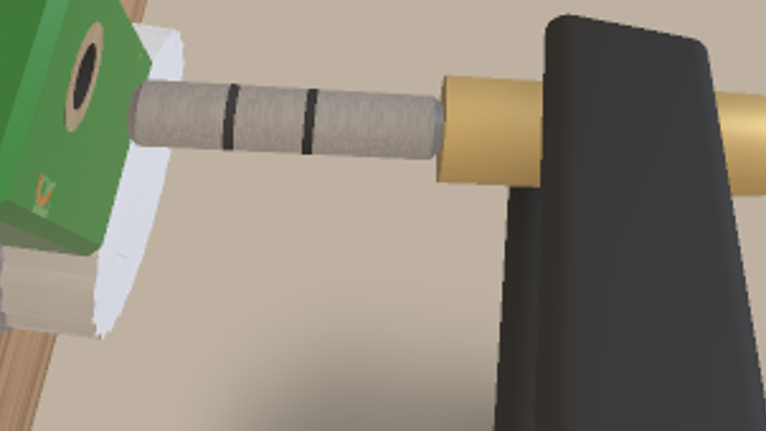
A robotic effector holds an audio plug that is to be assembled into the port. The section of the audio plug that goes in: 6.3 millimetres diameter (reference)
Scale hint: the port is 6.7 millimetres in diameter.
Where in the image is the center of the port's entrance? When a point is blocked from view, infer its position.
(84, 76)
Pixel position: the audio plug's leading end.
(132, 112)
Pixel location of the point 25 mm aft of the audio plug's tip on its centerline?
(391, 125)
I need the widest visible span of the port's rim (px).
70
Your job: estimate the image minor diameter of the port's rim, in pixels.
15
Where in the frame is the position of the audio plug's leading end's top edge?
(135, 88)
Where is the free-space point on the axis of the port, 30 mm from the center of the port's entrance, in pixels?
(383, 123)
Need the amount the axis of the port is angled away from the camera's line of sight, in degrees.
77.5
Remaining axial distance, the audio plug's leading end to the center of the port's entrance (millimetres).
5.8 mm
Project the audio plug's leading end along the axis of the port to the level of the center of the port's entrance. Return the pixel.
(70, 102)
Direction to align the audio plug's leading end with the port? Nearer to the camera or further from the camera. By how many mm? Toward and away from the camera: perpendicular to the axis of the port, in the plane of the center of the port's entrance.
3.0 mm further
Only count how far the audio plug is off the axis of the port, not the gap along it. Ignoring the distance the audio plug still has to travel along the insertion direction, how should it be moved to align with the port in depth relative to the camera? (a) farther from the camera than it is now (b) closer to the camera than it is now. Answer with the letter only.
a
